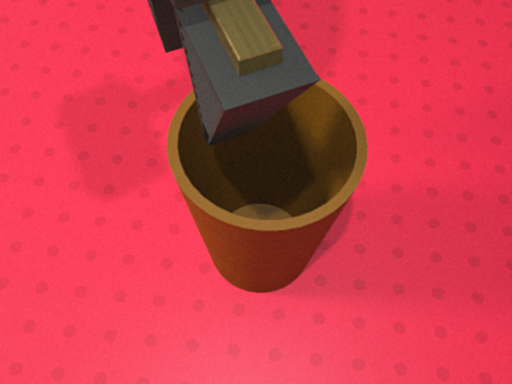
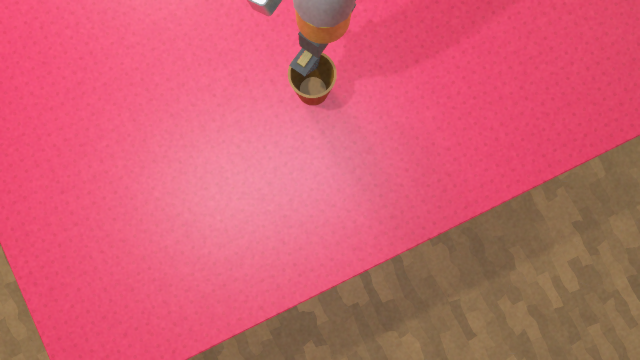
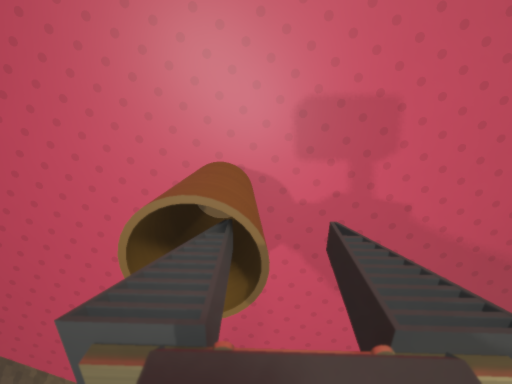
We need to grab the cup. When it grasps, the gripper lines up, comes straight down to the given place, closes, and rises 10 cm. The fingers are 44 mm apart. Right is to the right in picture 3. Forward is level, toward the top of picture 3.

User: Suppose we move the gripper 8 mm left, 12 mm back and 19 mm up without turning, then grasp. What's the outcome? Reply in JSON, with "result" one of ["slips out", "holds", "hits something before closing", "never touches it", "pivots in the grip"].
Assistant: {"result": "never touches it"}

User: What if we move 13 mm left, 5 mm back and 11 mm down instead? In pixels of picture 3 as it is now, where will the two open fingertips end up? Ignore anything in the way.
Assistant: (209, 230) and (295, 232)

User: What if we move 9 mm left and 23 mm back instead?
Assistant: (216, 273) and (304, 275)

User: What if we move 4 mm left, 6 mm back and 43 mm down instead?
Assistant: (234, 206) and (304, 207)

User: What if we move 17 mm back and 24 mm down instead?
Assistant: (238, 237) and (314, 239)

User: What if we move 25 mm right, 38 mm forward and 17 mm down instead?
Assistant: (287, 146) and (382, 147)

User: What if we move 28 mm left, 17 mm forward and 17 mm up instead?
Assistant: (152, 218) and (267, 221)

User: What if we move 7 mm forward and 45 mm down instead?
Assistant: (239, 185) and (311, 186)

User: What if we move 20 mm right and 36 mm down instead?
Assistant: (272, 202) and (346, 203)
